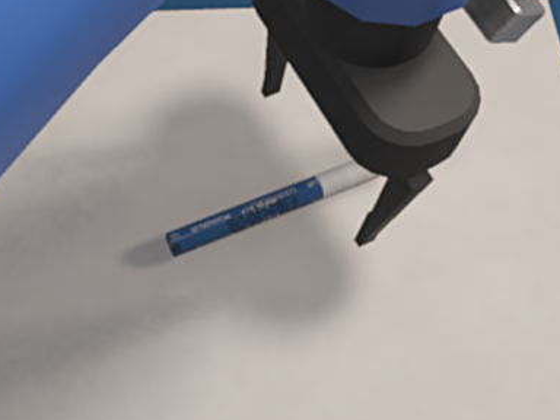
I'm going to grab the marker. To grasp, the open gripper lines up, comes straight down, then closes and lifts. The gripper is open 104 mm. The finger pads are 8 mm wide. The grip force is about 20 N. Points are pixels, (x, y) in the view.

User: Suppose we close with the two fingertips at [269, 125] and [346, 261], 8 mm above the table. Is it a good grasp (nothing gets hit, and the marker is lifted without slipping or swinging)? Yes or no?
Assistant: Yes
